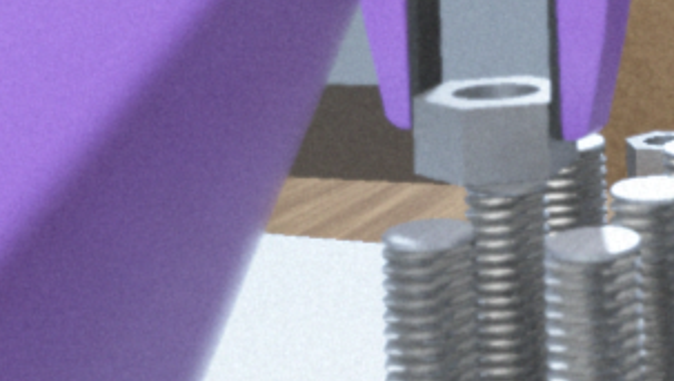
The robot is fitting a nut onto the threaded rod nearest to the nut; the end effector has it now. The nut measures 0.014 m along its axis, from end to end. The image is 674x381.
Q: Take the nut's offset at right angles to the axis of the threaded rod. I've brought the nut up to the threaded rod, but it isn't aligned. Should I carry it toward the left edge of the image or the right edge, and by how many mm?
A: The right edge, 1 mm
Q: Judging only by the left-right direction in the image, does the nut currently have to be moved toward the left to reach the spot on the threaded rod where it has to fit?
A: No
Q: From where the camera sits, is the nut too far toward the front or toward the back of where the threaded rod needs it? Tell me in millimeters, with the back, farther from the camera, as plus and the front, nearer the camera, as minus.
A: -5 mm
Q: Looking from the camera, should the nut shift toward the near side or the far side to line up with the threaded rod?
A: Far side
